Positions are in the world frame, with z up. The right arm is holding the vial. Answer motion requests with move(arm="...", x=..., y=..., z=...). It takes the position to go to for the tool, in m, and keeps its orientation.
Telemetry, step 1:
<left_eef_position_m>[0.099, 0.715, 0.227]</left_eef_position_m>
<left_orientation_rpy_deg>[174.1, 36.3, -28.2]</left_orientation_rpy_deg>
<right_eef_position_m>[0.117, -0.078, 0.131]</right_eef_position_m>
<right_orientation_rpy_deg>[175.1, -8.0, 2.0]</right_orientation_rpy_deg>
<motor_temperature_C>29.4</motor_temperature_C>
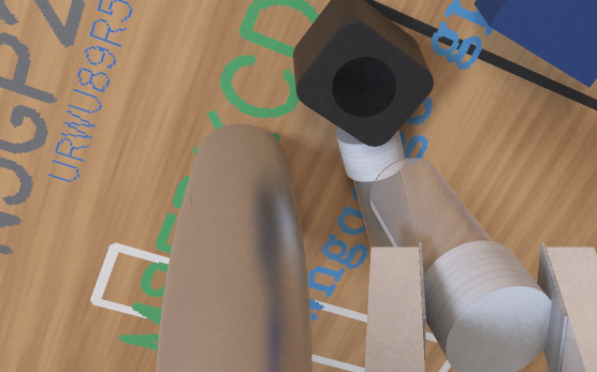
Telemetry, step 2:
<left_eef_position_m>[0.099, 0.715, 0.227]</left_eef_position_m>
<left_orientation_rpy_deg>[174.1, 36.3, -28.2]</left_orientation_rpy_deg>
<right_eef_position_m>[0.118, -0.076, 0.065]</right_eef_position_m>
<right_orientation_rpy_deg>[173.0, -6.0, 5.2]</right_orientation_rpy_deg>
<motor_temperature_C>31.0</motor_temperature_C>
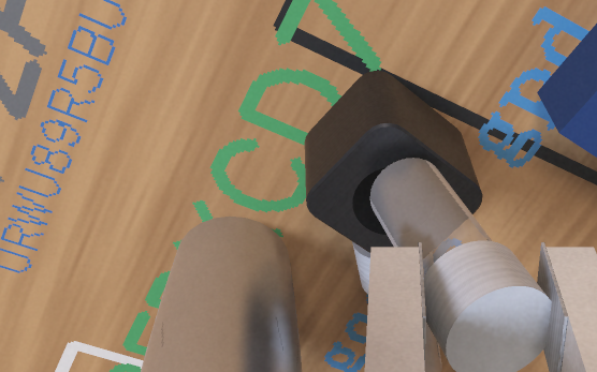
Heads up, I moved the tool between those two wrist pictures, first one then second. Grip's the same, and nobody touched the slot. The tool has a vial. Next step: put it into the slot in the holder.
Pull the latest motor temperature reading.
31.0 C
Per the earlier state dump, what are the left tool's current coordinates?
[0.099, 0.715, 0.227]
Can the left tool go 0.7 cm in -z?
move(arm="left", x=0.099, y=0.715, z=0.220)
